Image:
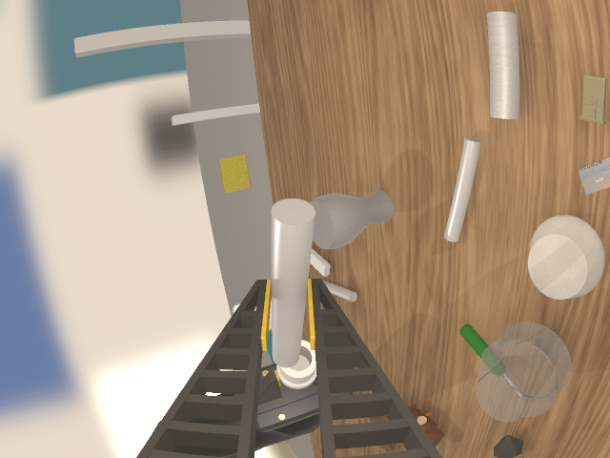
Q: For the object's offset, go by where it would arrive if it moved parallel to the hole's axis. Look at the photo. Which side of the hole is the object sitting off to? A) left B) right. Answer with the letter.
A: A
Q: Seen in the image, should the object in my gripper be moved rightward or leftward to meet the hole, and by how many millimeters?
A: Rightward, 5 mm
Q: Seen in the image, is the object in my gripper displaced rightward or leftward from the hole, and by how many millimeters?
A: Leftward, 5 mm
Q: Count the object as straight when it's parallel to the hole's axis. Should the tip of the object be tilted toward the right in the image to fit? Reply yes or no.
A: yes
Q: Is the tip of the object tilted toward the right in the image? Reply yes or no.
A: no
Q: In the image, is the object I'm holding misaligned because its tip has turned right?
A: No
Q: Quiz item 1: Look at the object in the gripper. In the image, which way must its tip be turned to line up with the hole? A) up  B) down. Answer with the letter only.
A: A
